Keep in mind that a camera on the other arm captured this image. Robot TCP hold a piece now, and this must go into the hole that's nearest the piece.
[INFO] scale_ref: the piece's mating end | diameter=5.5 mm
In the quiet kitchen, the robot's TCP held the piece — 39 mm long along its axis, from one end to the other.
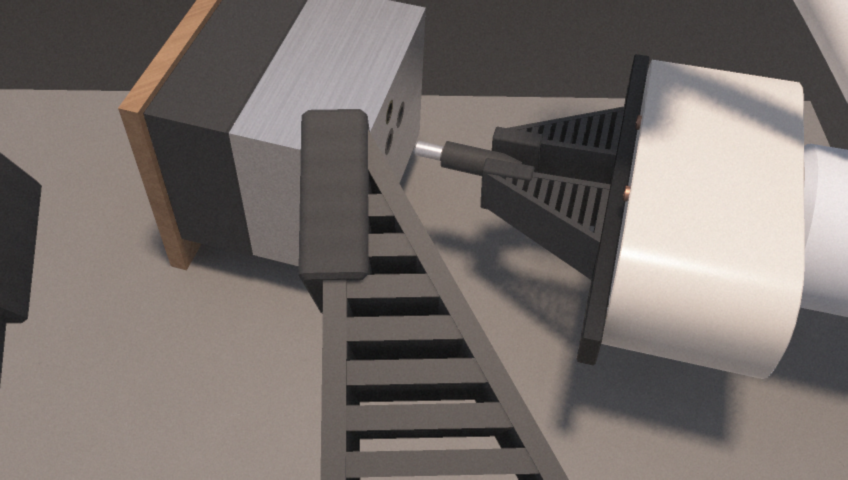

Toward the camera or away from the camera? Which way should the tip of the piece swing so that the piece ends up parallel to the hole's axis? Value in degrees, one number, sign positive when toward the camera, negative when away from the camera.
2
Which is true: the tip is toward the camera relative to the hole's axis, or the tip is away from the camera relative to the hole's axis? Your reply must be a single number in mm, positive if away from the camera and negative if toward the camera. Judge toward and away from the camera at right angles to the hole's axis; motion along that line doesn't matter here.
0.0
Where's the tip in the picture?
(415, 147)
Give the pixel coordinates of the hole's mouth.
(389, 141)
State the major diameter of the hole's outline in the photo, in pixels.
17
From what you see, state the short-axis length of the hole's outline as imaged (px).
3
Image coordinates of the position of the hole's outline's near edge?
(387, 141)
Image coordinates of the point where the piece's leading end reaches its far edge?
(416, 147)
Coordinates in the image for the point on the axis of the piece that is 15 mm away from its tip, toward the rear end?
(455, 156)
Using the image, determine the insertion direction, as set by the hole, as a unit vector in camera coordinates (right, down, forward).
[-0.96, -0.23, 0.14]
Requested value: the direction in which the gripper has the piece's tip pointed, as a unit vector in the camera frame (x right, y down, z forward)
[-0.96, -0.23, 0.18]
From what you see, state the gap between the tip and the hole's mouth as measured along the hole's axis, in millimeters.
9.9
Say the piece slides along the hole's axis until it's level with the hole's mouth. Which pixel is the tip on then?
(389, 141)
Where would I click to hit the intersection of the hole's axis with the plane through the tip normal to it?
(415, 147)
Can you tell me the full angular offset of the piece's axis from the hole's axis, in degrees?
2
